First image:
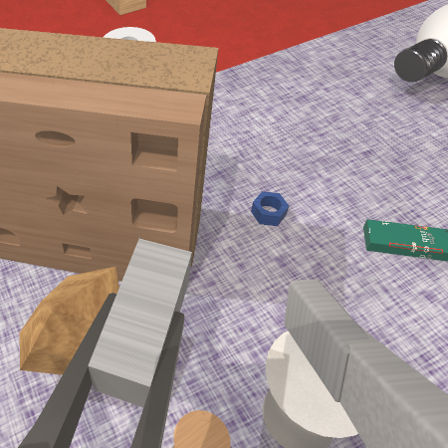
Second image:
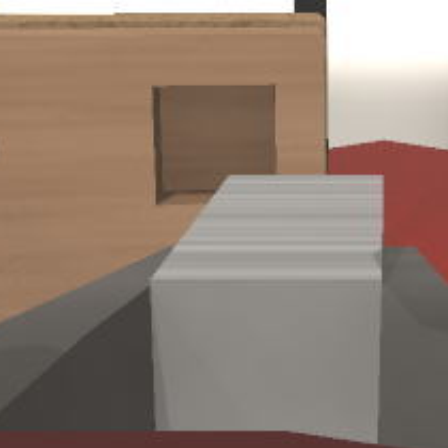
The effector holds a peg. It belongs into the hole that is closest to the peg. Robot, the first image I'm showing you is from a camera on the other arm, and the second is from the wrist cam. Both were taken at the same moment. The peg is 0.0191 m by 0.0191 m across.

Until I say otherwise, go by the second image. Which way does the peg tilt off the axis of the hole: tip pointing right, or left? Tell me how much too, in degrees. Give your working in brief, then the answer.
Tip at [307, 250]
30 mm back along its center line: [286, 323]
If it were straight, that would be at [317, 324]
The difference has a component of 30.8 px left
At about 10.1 px/mm, that's 30.8 / 10.1 = 3.0 mm
Its rear end leans asin(3.0 / 30) = 6° that way, so its tip points right
Answer: right, 6°
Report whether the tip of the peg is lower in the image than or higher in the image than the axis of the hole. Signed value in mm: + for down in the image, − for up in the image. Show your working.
Tip at [307, 250], hole at [215, 145]
Gap along the axis ≈ 48.0 mm
Pushed straight in, it lands at [297, 179]
Its miss has a component of 35.5 px down in the image
Scale that way ≈ 5.99 px/mm
Offset = 35.5 / 5.99 = 5.9 mm
Answer: 5.9
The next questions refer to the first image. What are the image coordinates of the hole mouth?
[154, 152]
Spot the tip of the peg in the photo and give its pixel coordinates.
[164, 260]
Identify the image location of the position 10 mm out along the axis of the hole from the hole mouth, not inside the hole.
[149, 169]
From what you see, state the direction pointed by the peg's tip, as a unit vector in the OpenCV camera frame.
[0.34, -0.70, 0.63]
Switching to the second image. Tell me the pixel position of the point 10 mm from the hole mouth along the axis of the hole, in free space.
[212, 155]
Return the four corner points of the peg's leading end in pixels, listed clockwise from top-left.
[228, 175], [383, 175], [383, 323], [232, 323]
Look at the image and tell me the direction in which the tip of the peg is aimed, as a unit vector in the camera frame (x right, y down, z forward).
[0.00, -0.17, 0.98]
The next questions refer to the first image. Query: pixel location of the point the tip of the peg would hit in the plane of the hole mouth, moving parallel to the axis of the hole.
[185, 166]
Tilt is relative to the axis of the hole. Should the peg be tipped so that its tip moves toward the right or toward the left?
Its tip should move toward the left.
